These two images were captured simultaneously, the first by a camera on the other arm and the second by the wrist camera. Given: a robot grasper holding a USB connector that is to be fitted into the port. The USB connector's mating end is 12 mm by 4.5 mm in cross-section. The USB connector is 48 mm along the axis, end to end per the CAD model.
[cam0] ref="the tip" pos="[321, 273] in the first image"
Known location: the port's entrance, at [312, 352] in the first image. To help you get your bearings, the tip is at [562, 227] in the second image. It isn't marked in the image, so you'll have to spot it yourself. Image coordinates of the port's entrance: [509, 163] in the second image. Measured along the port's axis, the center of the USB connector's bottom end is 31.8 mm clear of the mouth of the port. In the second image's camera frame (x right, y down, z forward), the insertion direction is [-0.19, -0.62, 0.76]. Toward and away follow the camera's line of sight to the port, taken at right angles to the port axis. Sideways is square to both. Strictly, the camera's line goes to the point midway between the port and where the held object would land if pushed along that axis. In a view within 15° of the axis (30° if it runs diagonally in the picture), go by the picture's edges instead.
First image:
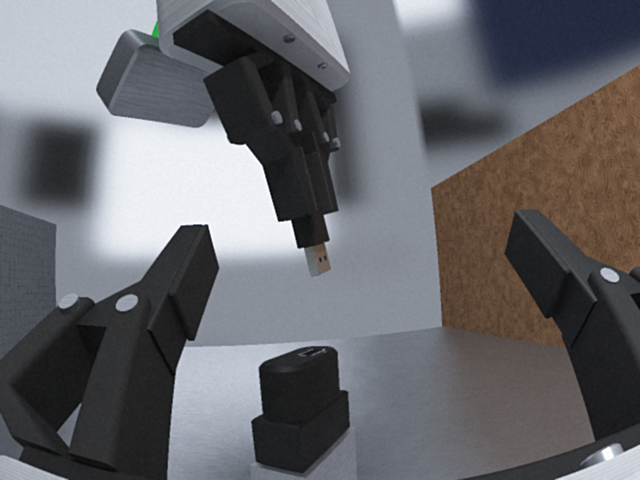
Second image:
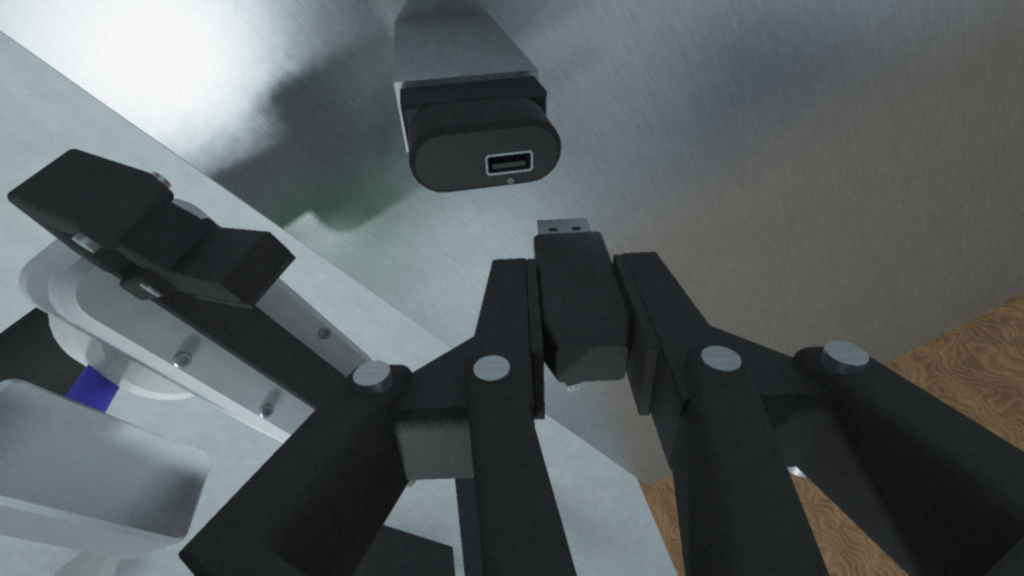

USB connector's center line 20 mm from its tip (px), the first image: [309, 226]
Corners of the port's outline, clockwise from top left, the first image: [299, 355], [313, 349], [324, 349], [310, 355]
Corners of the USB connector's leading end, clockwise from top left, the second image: [536, 219], [587, 217], [587, 234], [537, 237]
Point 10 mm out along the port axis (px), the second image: [516, 178]
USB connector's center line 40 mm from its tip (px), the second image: [584, 332]
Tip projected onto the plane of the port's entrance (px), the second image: [532, 170]
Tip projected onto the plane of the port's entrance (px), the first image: [325, 349]
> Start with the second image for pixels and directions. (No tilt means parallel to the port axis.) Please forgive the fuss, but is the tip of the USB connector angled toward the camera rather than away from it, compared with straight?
No
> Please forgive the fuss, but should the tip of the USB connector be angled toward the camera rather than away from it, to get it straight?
Yes
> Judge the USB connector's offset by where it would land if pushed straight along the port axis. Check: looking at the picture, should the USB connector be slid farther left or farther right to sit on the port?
Farther left
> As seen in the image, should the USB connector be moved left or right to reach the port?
Left
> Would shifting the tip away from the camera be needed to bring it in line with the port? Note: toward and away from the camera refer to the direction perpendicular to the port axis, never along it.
No
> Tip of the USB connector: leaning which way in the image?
Right
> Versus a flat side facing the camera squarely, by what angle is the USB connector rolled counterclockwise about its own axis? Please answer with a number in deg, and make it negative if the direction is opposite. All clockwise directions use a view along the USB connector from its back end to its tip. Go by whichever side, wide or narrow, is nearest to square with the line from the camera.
-11
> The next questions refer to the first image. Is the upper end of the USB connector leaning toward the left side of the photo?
Yes
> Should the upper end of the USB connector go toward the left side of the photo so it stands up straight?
No
